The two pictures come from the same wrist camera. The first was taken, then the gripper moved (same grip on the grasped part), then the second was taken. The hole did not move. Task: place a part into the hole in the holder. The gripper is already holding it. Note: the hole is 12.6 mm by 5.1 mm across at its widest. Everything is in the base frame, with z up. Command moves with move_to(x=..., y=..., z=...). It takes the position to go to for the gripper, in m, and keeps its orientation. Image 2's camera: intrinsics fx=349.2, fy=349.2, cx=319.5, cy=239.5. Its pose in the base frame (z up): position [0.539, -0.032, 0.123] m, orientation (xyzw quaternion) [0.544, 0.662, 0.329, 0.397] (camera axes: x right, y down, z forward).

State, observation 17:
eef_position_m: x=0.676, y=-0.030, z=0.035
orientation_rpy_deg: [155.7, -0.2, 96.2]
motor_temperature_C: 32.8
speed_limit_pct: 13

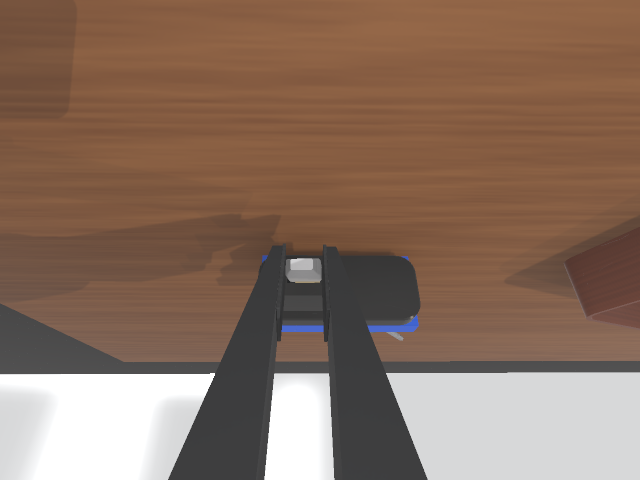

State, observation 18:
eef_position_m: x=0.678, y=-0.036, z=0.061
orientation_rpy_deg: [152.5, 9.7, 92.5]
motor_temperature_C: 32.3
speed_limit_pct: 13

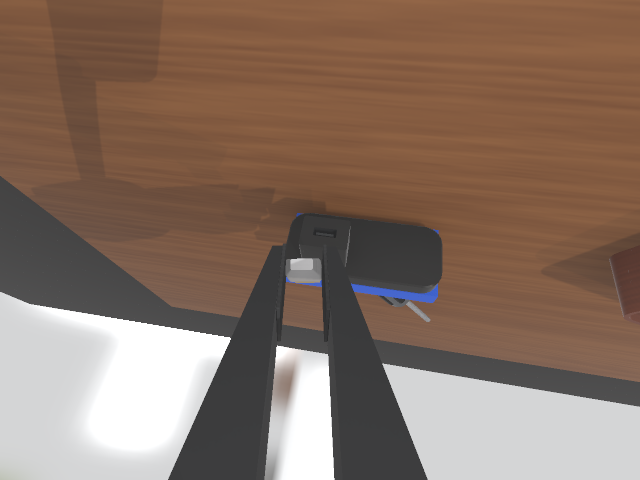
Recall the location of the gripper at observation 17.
x=0.676, y=-0.030, z=0.035
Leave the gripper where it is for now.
move_to(x=0.678, y=-0.036, z=0.061)
